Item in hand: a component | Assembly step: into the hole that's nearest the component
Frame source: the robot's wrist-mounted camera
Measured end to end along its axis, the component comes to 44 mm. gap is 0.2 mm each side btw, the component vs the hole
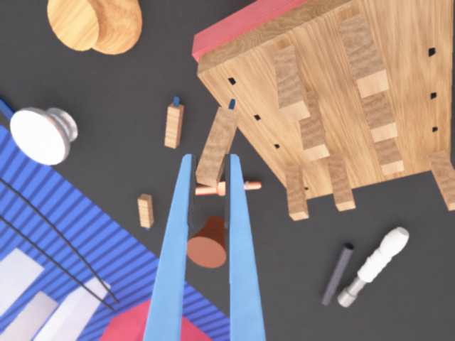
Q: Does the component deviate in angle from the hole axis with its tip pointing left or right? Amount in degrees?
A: 15° right
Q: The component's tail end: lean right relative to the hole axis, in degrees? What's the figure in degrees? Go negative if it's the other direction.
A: -15
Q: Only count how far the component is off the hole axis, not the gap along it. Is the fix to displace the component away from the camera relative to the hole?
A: No
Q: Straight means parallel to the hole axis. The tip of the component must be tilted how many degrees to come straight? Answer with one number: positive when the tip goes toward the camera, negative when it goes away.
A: -11°
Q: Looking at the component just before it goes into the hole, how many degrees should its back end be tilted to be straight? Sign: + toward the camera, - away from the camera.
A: +11°
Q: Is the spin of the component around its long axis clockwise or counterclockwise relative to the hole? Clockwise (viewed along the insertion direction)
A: Clockwise
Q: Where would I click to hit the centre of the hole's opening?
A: [232, 81]
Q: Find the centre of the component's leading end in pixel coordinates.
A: [233, 100]
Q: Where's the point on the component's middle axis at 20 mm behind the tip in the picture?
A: [222, 135]
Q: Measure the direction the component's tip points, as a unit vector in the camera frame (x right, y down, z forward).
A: [0.28, -0.88, 0.38]
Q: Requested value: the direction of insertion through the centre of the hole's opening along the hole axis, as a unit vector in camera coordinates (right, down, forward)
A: [0.02, -0.82, 0.57]
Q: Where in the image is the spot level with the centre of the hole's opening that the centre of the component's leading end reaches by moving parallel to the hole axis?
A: [233, 88]
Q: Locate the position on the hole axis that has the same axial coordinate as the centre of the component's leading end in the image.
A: [232, 93]
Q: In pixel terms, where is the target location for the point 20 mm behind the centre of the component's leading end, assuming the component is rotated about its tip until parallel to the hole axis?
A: [233, 131]
